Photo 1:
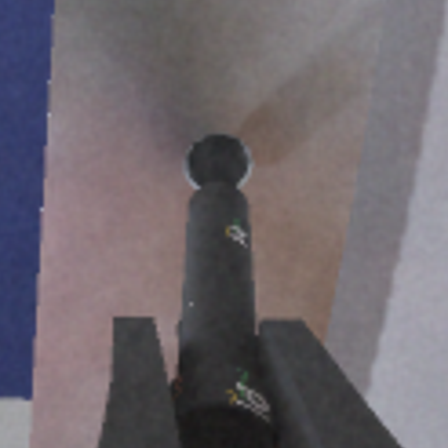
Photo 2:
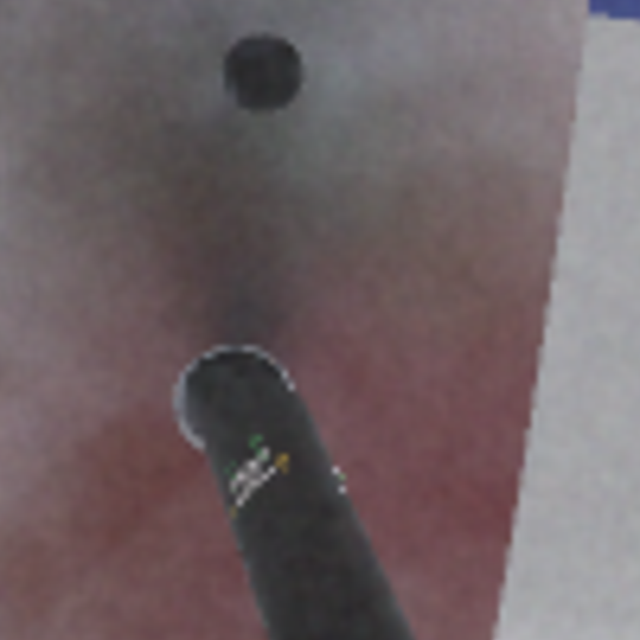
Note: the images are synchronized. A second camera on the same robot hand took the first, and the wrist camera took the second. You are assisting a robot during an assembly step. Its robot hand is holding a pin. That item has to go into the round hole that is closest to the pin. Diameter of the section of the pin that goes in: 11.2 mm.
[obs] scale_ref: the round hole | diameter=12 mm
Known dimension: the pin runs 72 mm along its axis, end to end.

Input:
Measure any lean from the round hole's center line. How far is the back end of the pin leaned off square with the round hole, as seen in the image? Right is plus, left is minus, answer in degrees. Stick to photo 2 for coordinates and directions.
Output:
6.6°
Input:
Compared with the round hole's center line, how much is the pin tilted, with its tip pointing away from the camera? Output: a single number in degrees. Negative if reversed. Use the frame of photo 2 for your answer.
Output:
-1.2
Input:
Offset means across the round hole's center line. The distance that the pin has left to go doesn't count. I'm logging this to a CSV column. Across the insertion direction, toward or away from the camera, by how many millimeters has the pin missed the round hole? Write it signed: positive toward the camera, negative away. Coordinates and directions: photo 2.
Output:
3.1
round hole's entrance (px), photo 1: x=218, y=164
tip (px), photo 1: x=218, y=209
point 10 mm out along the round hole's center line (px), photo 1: x=224, y=185
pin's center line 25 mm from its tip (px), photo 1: x=218, y=274
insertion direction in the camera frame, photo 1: [0.04, -0.45, 0.89]
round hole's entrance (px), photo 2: x=234, y=403
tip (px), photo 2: x=254, y=424
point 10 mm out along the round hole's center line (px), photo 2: x=238, y=441
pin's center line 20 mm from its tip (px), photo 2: x=290, y=513
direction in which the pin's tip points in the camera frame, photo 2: [-0.08, -0.45, 0.89]
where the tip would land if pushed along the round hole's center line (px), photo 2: x=248, y=375
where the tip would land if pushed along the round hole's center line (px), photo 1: x=210, y=180
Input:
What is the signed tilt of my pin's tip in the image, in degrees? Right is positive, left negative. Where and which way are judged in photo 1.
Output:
6.3°
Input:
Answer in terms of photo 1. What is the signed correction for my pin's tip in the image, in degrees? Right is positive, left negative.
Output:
-6.3°
